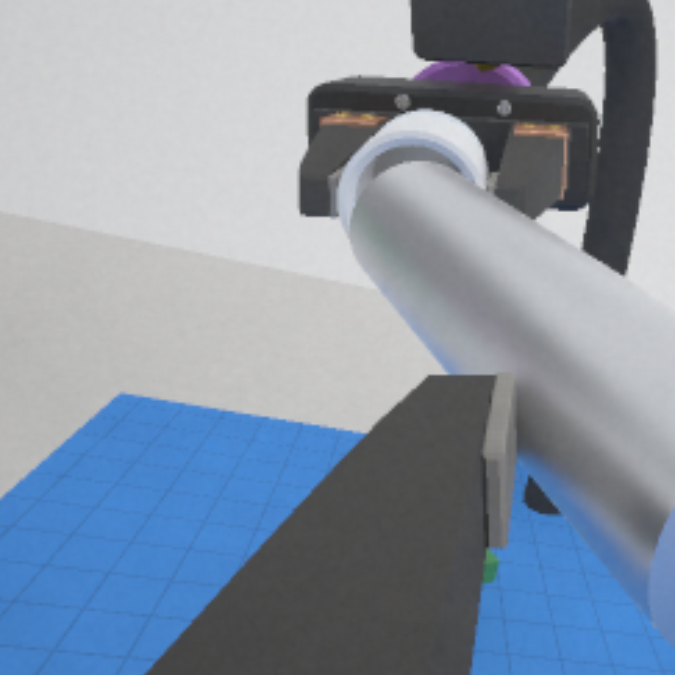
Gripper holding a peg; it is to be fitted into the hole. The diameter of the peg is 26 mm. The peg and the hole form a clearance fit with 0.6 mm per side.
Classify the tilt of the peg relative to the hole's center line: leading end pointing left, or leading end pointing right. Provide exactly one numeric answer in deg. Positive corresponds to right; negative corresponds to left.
-23

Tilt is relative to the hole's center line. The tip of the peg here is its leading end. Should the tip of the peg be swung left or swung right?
It should be swung right.

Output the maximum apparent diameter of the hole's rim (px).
119 px

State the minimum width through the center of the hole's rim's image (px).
112 px

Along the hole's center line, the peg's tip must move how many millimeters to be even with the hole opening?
Hard to tell when looking along the axis: about 21 to 41 mm. A look from the side would help.

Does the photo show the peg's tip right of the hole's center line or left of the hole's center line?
right

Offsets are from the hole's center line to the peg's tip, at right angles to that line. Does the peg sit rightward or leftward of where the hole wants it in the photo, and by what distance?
Rightward, 4 mm

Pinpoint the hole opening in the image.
(412, 203)

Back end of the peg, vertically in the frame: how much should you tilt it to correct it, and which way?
4°, up

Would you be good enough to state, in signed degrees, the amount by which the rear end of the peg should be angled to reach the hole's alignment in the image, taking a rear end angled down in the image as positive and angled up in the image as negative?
-4°

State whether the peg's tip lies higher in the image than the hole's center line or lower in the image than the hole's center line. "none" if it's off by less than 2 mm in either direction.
higher

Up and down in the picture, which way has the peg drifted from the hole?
Up

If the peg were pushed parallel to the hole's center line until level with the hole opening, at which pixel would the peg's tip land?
(430, 191)

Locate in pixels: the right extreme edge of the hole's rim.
(471, 202)

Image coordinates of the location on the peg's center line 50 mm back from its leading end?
(532, 328)

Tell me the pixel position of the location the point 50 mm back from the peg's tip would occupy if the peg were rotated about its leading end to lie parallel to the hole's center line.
(383, 320)

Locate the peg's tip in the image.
(417, 226)
